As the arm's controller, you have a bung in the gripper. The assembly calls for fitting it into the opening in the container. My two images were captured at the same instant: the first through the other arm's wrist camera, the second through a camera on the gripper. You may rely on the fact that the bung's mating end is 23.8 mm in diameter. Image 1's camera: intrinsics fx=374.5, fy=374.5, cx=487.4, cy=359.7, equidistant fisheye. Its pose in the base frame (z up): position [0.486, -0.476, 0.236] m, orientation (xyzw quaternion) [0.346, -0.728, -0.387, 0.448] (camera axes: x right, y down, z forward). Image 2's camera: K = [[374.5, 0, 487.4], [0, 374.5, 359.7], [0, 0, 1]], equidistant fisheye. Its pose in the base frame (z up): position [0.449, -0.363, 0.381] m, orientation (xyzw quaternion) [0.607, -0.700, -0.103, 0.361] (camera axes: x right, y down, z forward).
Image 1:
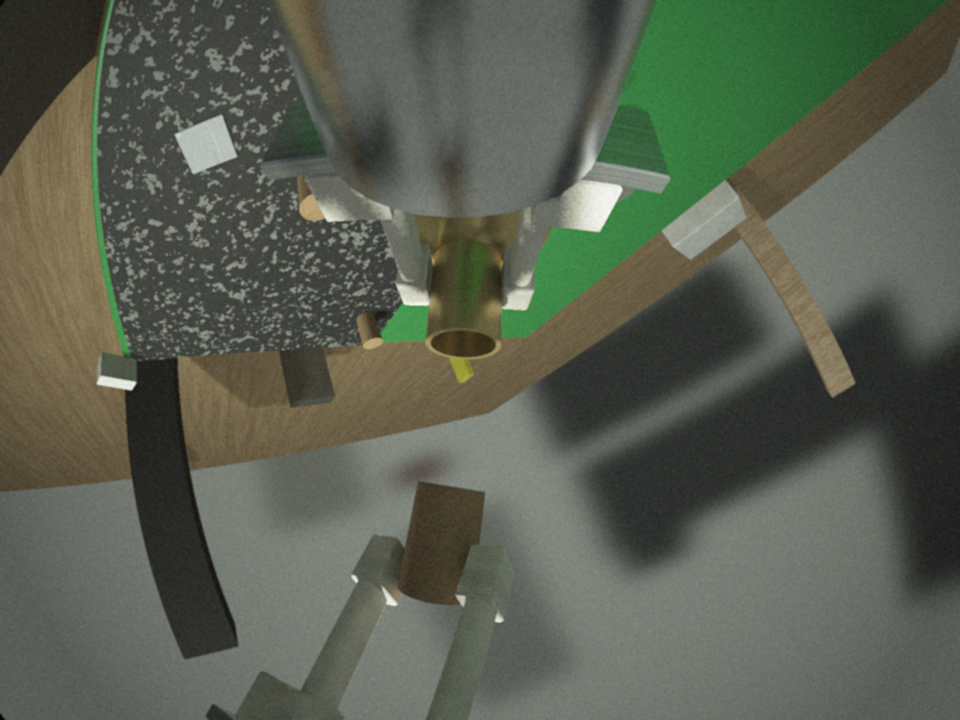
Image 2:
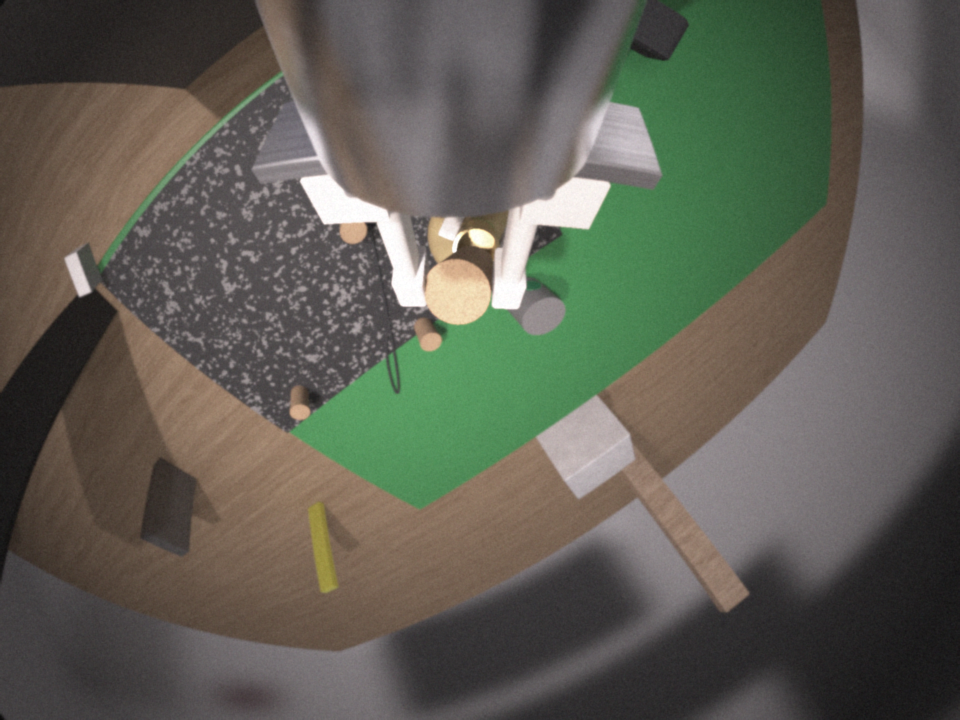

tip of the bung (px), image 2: [471, 269]
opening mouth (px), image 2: [476, 249]
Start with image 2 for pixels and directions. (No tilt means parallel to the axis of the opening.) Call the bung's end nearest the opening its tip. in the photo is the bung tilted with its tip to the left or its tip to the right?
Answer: right
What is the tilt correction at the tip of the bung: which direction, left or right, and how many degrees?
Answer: Left, 8°
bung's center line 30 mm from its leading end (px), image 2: [459, 287]
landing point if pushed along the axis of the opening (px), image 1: [457, 345]
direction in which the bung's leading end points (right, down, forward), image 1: [0.14, -0.93, 0.33]
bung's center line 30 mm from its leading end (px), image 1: [438, 572]
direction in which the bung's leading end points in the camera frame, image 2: [0.11, -0.46, 0.88]
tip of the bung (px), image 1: [451, 486]
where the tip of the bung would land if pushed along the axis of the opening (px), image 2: [472, 249]
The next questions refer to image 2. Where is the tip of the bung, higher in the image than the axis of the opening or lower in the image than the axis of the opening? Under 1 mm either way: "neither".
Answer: neither
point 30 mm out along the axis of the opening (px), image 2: [476, 260]
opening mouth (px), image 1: [463, 345]
